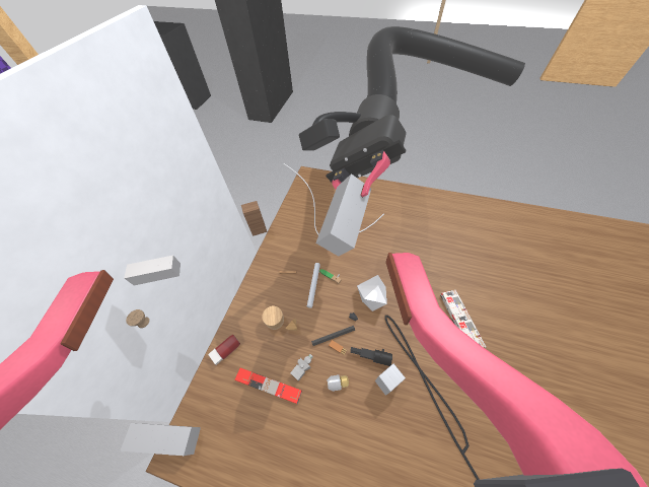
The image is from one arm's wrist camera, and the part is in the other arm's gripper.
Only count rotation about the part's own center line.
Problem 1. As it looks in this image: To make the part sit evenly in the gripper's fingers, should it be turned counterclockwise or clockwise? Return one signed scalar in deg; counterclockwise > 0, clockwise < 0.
-17
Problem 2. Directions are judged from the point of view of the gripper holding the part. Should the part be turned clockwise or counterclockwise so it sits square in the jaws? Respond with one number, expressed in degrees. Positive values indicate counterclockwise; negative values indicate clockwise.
+17
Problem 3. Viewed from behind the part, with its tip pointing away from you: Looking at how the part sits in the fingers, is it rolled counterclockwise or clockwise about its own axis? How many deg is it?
Clockwise, 17°
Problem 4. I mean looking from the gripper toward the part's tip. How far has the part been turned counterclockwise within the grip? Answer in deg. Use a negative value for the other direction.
-17
